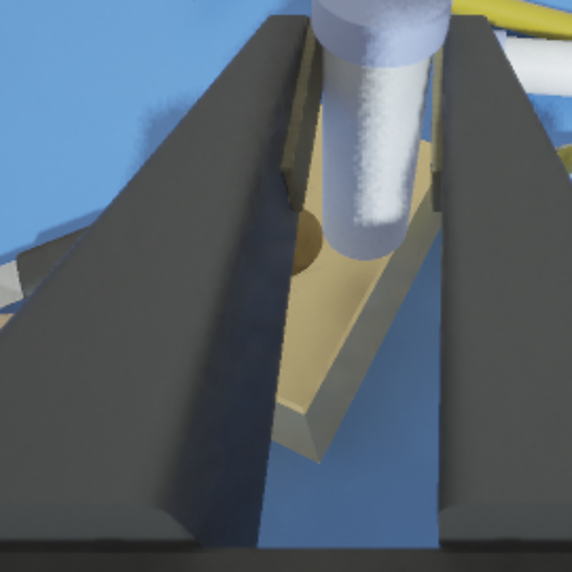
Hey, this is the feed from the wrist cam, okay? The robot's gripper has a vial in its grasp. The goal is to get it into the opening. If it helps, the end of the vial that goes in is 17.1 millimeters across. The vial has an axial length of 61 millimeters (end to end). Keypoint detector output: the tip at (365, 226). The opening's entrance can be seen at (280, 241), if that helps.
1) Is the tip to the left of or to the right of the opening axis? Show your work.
Tip at (365, 226), opening at (280, 241)
Gap along the axis ≈ 15.7 mm
Pushed straight in, it lands at (369, 266)
Its miss has a component of 83.3 px to the right
Scale that way ≈ 4.69 px/mm
Offset = 83.3 / 4.69 = 17.8 mm
Answer: Right

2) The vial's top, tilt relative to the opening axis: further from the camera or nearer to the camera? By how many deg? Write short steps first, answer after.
Tip at (365, 226)
50 mm back along its center line: (379, 38)
If it were straight, that would be at (345, 44)
The difference has a component of 1.5 px further from the camera
At about 4.51 px/mm, that's 1.5 / 4.51 = 0.3 mm
Its top leans asin(0.3 / 50) = 0° that way
Answer: 0°

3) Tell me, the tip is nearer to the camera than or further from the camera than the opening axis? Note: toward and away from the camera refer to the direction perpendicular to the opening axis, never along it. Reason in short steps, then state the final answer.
Tip at (365, 226), opening at (280, 241)
Gap along the axis ≈ 15.7 mm
Pushed straight in, it lands at (369, 266)
Its miss has a component of 44.4 px nearer to the camera
Scale that way ≈ 3.98 px/mm
Offset = 44.4 / 3.98 = 11.2 mm
Answer: Nearer

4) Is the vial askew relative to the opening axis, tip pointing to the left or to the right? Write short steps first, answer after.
Tip at (365, 226)
50 mm back along its center line: (379, 38)
If it were straight, that would be at (345, 44)
The difference has a component of 34.1 px to the right
At about 6.54 px/mm, that's 34.1 / 6.54 = 5.2 mm
Its top leans asin(5.2 / 50) = 6° that way, so its tip points to the left
Answer: Left

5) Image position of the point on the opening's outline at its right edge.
(322, 231)

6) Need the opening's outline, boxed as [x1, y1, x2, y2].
[236, 205, 323, 280]

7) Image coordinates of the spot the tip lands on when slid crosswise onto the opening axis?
(269, 200)
